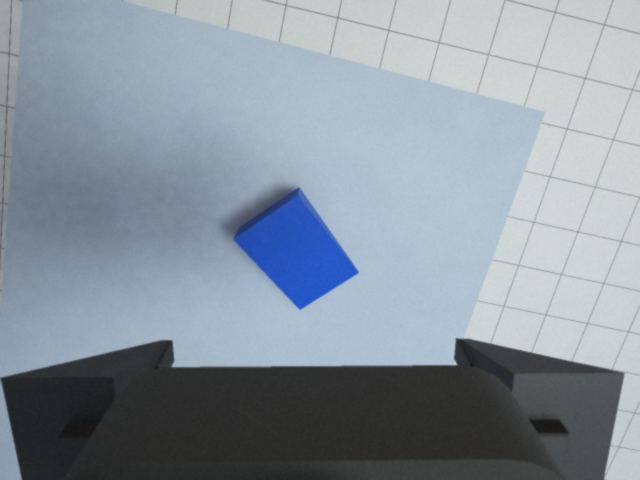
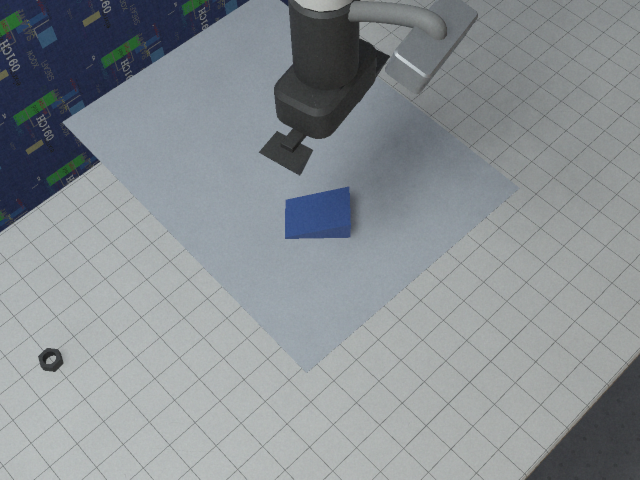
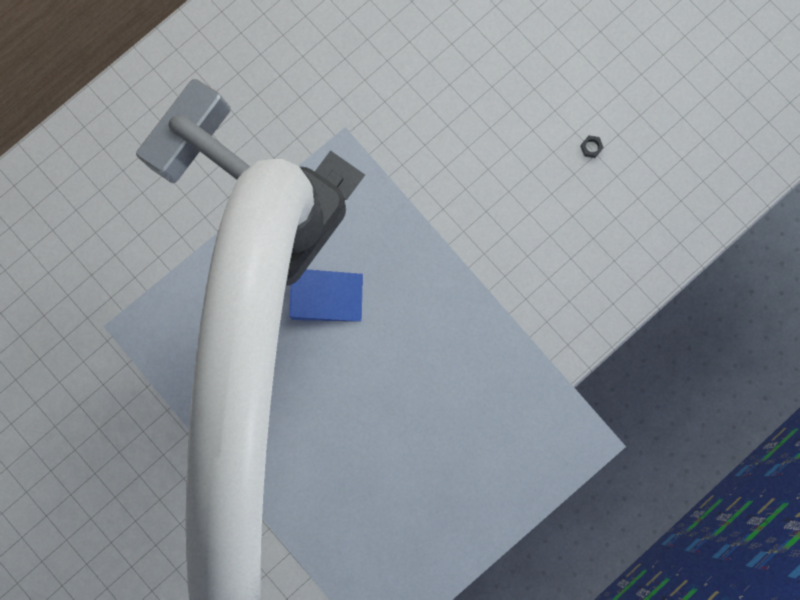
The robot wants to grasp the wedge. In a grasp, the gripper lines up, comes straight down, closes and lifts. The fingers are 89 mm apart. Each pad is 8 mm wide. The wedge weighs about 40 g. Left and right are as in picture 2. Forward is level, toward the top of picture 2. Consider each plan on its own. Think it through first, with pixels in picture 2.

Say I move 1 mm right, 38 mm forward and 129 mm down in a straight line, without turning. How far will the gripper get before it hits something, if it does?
Path of the gripper's tip: [327, 135] to [330, 184]
Height above the table: 167 mm to 38 mm
Nothing is in the way.
Answer: All the way

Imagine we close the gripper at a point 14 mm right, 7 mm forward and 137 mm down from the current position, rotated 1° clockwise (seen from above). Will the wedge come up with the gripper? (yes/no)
Open fingertips: [317, 245] and [367, 183]
Their height above the table: 30 mm
Way in: clear.
Between the pads: nothing. They close 5 mm short of it.
Answer: no

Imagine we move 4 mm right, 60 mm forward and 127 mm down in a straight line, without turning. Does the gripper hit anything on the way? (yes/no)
Path of the gripper's tip: [327, 135] to [333, 165]
Height above the table: 167 mm to 39 mm
Nothing is in the way.
Answer: no
